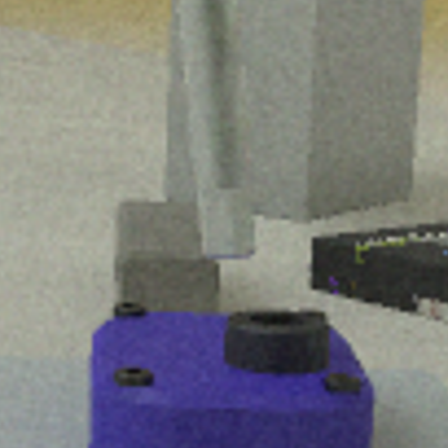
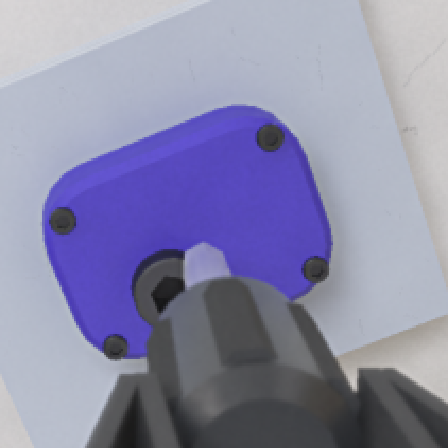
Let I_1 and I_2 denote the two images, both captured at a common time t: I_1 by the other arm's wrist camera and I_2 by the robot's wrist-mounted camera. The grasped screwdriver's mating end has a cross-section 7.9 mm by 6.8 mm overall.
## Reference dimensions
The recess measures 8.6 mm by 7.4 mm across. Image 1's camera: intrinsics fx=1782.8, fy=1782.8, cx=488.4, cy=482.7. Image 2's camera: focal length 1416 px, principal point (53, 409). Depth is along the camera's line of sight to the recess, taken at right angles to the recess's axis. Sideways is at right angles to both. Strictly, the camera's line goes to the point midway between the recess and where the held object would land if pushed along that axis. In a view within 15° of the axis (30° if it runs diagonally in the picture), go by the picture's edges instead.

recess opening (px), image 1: (278, 319)
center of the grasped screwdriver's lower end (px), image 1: (229, 254)
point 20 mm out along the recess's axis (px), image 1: (285, 175)
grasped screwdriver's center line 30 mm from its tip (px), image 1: (210, 37)
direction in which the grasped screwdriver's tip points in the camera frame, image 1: [0.03, 0.94, 0.35]
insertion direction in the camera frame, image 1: [-0.08, 0.95, 0.29]
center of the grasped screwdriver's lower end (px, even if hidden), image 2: (203, 262)
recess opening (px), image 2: (172, 295)
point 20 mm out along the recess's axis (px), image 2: (186, 332)
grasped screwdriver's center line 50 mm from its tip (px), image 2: (223, 330)
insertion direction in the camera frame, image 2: [-0.04, -0.40, 0.92]
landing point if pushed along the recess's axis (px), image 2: (197, 250)
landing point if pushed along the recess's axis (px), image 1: (227, 307)
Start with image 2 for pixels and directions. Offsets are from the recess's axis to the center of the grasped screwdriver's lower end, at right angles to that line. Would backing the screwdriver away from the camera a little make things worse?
No
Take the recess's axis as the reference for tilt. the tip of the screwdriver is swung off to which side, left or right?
right
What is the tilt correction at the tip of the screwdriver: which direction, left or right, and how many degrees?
Left, 2°
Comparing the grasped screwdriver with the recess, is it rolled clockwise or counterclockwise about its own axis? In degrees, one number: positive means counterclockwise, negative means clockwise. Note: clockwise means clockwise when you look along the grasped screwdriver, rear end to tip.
-22
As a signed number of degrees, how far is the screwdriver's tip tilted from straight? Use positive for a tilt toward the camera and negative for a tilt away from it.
-7°
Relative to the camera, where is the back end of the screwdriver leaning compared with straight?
Toward the camera
